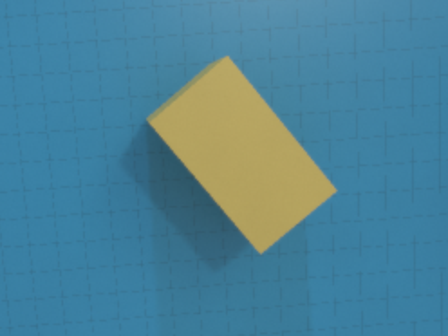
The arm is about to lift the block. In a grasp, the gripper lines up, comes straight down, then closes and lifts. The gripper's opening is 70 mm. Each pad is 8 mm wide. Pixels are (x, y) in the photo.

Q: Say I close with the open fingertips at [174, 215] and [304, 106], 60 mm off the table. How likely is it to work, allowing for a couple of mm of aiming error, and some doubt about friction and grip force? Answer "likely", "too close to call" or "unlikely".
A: too close to call
